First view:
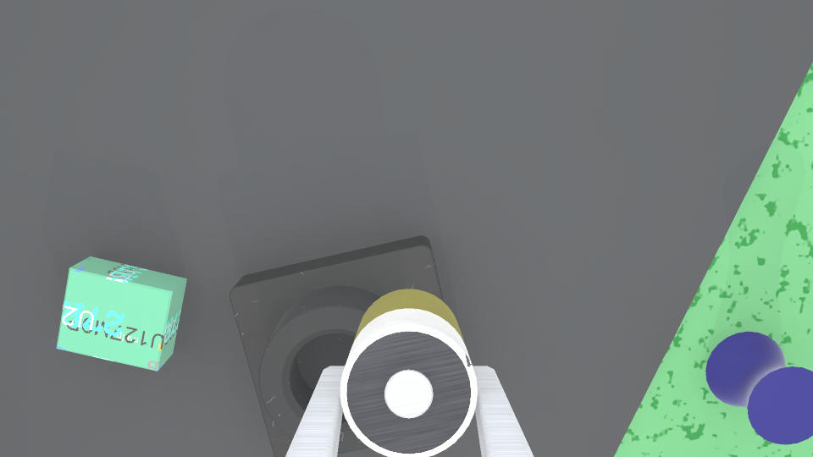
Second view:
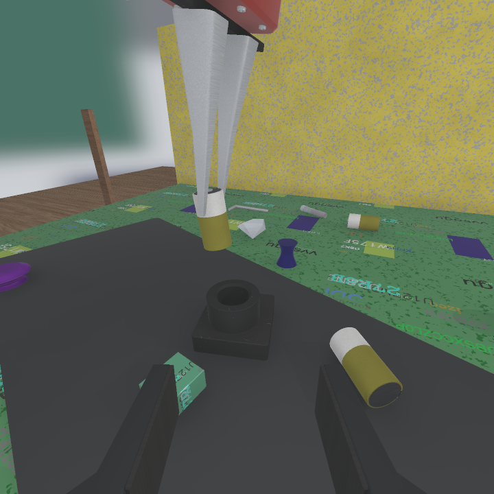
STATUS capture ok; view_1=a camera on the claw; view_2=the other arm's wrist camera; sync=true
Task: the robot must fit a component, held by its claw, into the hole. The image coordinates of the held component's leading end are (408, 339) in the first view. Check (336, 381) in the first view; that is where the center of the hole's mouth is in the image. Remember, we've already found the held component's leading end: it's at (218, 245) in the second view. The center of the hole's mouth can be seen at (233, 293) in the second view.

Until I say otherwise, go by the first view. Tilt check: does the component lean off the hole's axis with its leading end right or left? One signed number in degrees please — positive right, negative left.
+1.3

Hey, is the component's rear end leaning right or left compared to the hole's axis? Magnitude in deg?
Left, 1.3°

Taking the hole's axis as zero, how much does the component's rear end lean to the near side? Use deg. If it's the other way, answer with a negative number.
+7.1

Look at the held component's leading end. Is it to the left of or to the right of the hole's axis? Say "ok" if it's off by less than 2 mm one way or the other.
Right

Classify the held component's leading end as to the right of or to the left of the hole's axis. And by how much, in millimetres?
Right, 18 mm

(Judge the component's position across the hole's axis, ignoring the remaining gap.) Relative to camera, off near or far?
Near

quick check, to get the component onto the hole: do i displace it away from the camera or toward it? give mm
away from the camera, 27 mm
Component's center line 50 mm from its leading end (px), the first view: (408, 393)
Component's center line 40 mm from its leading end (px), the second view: (209, 202)
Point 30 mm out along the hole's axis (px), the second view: (231, 263)
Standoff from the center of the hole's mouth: 33 mm
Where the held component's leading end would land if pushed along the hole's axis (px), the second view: (220, 276)
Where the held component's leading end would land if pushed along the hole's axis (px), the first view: (408, 303)
